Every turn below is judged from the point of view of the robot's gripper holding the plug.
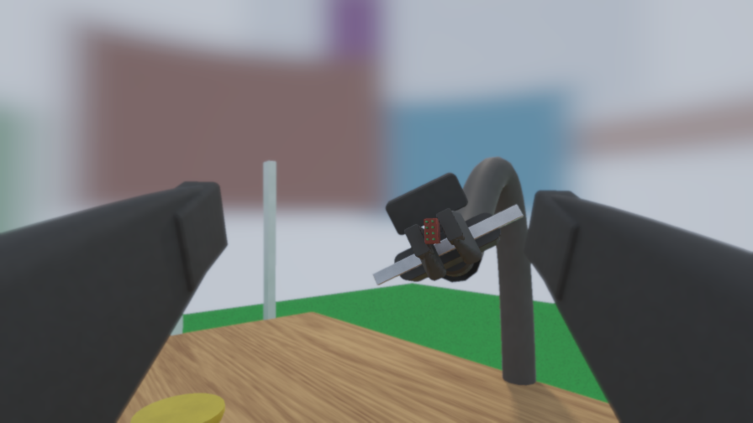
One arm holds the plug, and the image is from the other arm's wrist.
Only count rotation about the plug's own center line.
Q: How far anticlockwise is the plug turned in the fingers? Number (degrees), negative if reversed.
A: +23
